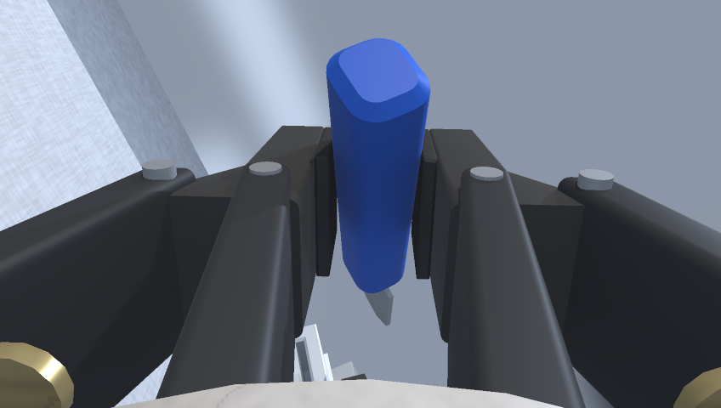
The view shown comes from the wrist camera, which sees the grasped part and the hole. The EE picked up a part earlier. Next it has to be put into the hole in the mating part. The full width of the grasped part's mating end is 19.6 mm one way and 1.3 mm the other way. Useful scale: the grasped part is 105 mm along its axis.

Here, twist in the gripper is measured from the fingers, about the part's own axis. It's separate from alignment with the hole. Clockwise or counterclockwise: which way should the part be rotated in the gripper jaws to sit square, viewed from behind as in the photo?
Clockwise
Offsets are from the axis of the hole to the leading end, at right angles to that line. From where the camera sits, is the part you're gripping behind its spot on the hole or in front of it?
Behind
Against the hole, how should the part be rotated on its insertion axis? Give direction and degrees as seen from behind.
Clockwise 13°
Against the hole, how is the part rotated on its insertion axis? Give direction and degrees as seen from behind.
Anticlockwise 13°
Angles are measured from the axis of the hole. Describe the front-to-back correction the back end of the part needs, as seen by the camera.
Leaning away from the camera
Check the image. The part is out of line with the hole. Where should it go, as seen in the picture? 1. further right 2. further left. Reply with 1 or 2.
2
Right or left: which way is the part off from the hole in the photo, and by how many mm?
Right, 24.2 mm
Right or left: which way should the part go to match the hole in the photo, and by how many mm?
Left, 24.2 mm
